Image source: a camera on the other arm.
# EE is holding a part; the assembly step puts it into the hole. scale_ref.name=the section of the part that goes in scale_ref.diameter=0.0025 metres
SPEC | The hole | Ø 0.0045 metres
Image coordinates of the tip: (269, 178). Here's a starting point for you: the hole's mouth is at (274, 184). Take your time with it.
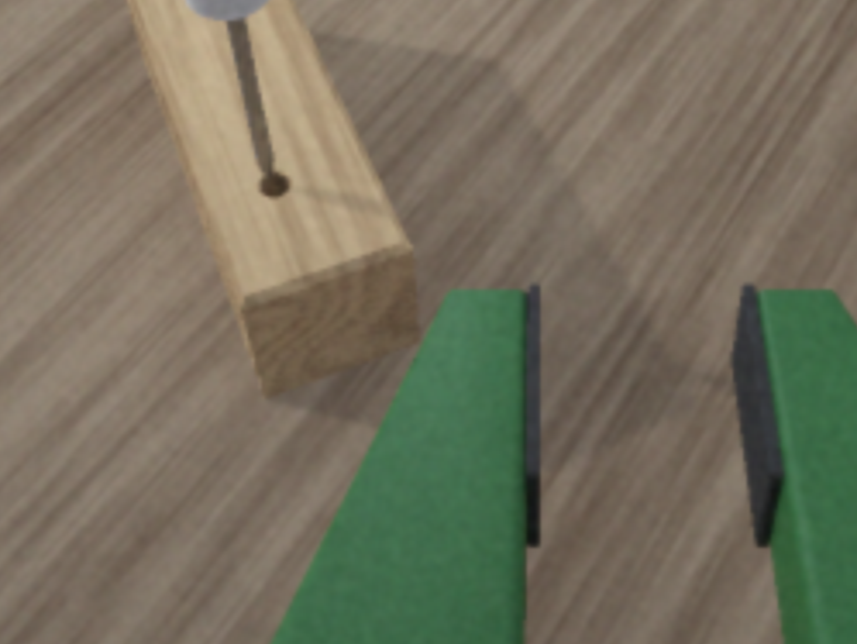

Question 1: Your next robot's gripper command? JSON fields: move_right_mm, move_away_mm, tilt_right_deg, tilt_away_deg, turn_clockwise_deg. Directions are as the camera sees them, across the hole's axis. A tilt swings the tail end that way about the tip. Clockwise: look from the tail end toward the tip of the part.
{"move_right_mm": 0.6, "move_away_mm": -0.1, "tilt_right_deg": 0, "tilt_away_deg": 0, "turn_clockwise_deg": 0}
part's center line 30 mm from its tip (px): (237, 28)
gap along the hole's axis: 1.3 mm
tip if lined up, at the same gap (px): (273, 178)
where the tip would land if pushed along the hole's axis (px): (270, 184)
